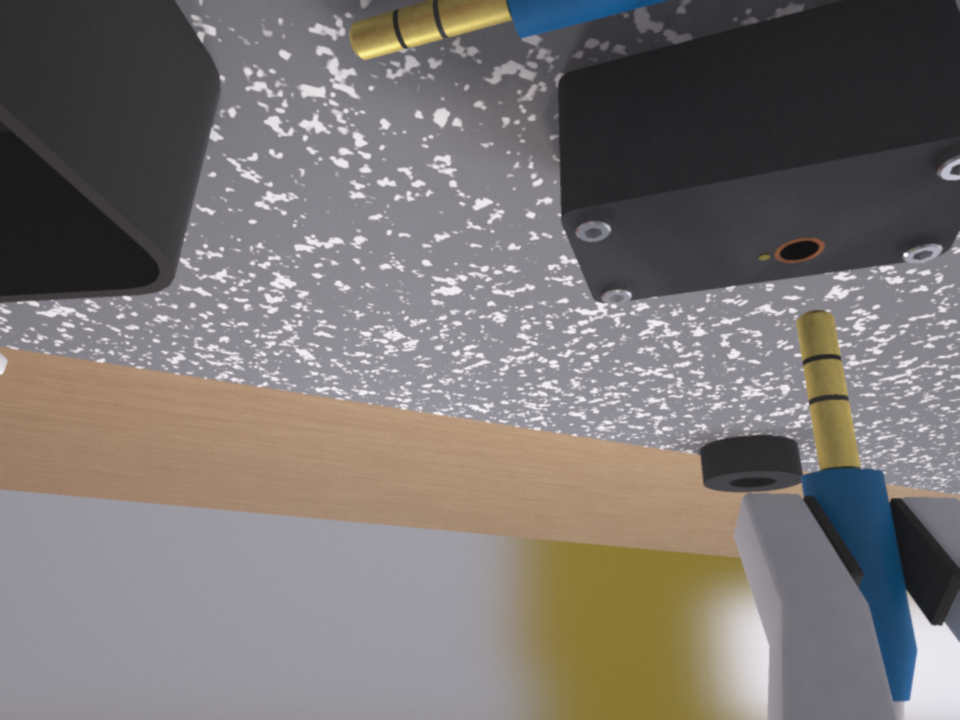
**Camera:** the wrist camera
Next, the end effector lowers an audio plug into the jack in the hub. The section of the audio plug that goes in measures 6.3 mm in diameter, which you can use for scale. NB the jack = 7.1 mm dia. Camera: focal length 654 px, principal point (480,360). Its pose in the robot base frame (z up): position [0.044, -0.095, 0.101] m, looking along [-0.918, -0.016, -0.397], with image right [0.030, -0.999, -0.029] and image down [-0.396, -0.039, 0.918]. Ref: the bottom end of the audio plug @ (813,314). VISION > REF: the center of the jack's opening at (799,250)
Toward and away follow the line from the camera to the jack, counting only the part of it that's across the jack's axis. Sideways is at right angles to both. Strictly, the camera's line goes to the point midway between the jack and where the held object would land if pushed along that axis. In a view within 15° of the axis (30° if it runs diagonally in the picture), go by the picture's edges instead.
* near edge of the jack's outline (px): (797,241)
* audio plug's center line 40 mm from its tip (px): (851,535)
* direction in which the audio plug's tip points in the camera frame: [0.02, -0.94, 0.34]
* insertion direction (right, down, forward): [0.03, -0.92, 0.40]
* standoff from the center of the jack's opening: 14.0 mm
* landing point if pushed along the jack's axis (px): (801,251)
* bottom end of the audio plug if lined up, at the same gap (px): (811,314)
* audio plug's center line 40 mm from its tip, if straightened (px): (856,533)
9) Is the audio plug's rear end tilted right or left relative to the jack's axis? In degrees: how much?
left, 1 degree
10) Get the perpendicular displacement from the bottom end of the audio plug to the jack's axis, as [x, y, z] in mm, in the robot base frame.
[0.2, 0.5, 0.0]
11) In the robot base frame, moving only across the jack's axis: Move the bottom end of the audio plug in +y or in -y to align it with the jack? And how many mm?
+y, 0.5 mm
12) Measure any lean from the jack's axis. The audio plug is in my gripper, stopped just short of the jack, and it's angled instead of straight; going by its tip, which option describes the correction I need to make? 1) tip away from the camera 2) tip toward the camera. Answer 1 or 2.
1
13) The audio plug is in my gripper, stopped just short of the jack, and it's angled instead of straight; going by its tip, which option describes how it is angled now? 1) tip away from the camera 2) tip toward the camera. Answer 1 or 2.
2
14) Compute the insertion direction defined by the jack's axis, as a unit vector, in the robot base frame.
[0.00, 0.00, -1.00]
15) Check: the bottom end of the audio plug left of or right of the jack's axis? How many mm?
right, 0.4 mm
